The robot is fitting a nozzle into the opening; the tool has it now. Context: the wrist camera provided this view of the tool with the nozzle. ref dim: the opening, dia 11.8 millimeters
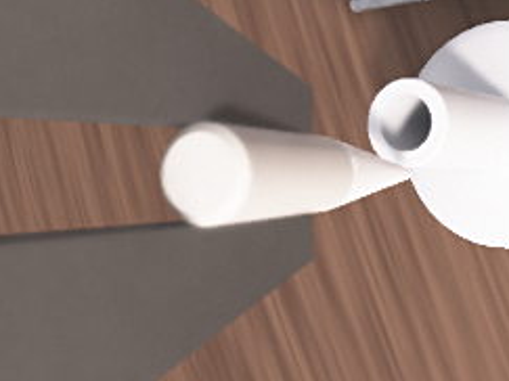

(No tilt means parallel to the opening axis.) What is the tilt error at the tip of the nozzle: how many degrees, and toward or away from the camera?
12.3° away from the camera
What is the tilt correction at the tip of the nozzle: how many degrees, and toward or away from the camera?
12.3° toward the camera
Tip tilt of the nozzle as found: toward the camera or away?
As found, the tip is tilted 12.3° away from the camera.
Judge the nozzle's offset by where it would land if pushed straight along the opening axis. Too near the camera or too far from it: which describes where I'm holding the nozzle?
Too near the camera.
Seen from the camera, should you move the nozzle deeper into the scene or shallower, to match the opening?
Deeper
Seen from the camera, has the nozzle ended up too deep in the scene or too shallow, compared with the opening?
Too shallow
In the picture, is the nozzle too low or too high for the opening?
It's too low in the picture.
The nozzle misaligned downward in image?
Yes
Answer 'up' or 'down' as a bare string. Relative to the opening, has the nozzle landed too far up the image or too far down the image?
down
